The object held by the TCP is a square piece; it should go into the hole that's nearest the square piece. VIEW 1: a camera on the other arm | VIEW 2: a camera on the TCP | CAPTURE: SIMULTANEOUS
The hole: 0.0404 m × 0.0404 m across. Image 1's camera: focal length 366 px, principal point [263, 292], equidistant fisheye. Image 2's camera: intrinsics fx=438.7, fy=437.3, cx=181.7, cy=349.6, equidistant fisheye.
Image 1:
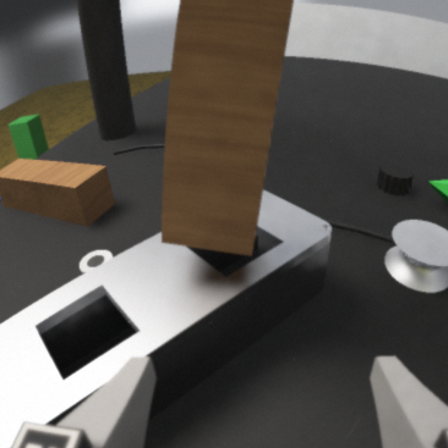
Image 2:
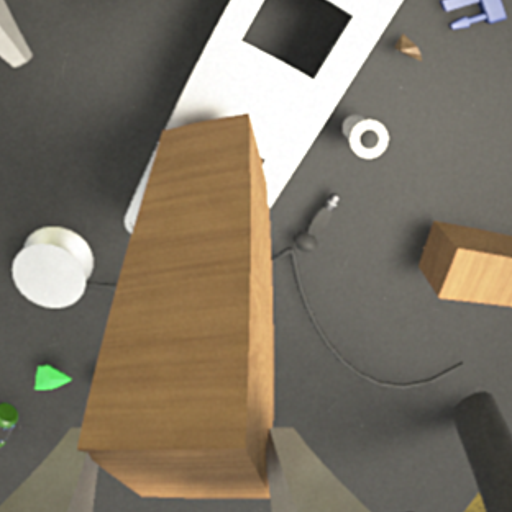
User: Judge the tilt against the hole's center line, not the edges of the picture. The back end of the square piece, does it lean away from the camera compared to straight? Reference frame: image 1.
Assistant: Yes
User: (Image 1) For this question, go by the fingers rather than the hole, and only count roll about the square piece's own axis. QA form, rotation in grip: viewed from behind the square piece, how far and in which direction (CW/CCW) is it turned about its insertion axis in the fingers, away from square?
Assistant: 18° CCW
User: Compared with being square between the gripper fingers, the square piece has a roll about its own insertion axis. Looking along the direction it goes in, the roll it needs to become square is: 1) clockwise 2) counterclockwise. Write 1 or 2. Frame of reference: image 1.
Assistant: 1
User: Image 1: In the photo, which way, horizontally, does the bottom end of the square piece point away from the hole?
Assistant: Left
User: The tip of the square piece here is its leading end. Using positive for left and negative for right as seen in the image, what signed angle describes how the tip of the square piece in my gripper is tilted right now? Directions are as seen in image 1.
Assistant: 10°
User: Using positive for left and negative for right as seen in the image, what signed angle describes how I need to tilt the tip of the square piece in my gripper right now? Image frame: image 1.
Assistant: -10°
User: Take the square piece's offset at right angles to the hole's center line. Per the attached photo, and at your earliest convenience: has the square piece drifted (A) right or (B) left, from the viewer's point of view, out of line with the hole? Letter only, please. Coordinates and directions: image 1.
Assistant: B
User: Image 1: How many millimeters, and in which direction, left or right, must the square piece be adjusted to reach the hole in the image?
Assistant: 8.2 mm, right
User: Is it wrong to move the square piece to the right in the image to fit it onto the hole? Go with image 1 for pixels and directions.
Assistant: No
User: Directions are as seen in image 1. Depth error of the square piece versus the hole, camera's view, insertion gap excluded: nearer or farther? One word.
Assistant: nearer
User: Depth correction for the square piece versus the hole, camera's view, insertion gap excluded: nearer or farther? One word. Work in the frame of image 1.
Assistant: farther
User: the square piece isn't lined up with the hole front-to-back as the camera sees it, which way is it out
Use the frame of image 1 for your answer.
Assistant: forward, toward the camera
